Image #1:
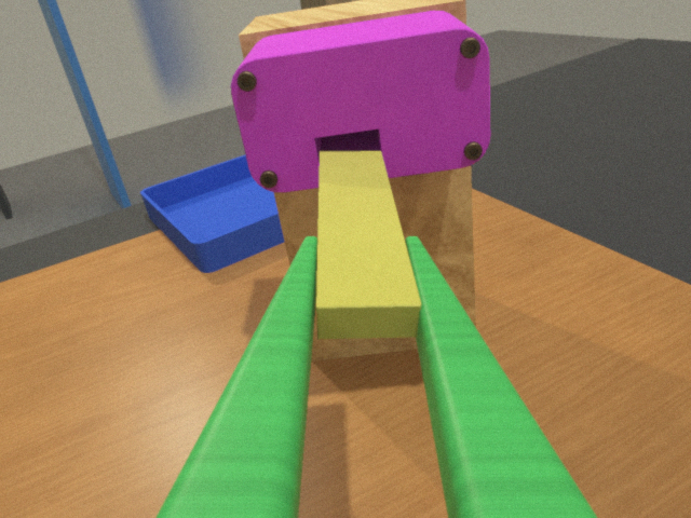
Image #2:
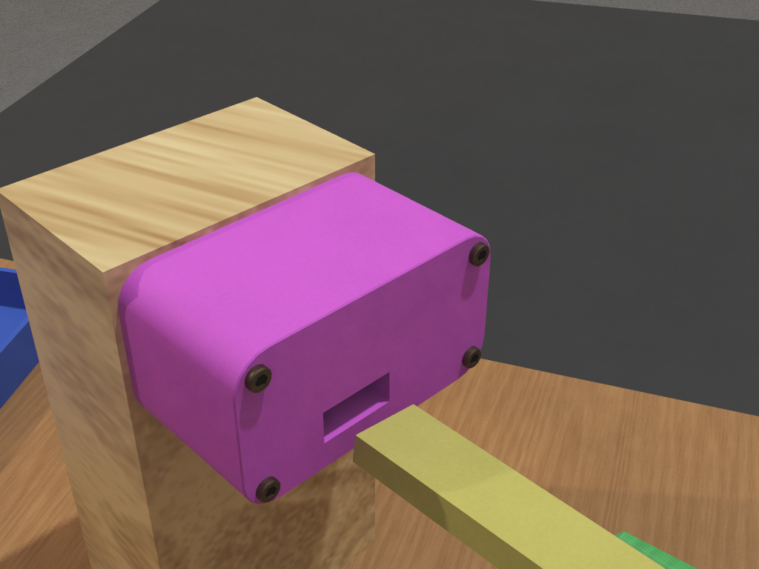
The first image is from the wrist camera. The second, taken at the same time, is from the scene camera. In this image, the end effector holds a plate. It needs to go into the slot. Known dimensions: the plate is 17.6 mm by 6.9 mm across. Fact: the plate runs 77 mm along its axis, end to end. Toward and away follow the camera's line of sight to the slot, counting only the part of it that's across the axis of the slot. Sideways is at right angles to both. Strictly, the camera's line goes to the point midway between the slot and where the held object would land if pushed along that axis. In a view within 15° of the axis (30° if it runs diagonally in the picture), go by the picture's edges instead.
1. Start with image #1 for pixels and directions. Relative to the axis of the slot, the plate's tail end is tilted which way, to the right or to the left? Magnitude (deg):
1° right
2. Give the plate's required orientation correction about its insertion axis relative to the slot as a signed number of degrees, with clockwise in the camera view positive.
-8°
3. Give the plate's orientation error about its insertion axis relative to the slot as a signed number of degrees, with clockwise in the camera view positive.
8°
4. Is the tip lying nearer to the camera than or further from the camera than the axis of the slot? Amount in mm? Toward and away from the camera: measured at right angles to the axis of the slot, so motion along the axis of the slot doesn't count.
1.9 mm further
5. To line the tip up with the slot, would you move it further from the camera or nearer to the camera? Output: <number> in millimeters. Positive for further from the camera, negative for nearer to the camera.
-1.9
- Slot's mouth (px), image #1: (348, 147)
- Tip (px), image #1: (350, 162)
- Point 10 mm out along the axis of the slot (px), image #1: (349, 159)
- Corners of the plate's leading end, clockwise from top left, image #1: (319, 151), (380, 150), (380, 173), (320, 174)
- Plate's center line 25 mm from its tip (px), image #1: (354, 197)
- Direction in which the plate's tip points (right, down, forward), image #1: [-0.03, -0.50, 0.87]
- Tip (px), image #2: (382, 431)
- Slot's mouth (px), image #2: (357, 407)
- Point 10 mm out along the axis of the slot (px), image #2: (389, 430)
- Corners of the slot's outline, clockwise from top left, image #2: (323, 412), (389, 371), (389, 401), (324, 443)
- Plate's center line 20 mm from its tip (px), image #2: (453, 480)
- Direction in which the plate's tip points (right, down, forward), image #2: [-0.71, -0.40, 0.58]
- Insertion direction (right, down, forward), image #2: [-0.69, -0.41, 0.59]
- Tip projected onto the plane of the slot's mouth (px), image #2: (357, 413)
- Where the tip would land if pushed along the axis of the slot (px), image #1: (349, 153)
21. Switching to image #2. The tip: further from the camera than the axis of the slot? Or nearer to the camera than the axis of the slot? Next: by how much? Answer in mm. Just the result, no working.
1.6 mm further
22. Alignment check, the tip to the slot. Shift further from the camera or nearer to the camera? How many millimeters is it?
1.6 mm nearer
